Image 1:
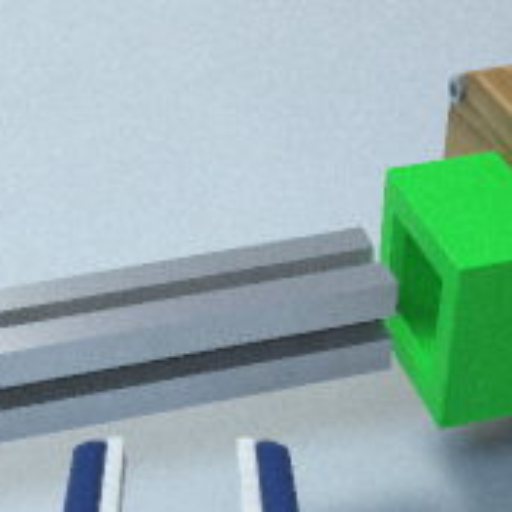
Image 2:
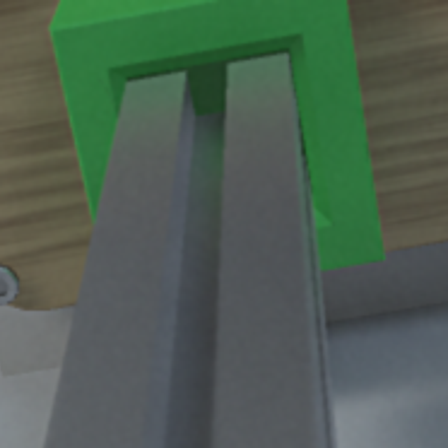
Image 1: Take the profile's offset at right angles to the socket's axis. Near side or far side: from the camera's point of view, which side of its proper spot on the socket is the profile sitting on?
Near side

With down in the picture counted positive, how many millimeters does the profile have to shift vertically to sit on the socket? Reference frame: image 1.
1 mm

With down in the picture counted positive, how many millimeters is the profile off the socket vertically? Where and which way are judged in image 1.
-1 mm

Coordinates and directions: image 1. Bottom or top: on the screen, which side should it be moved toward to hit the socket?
bottom
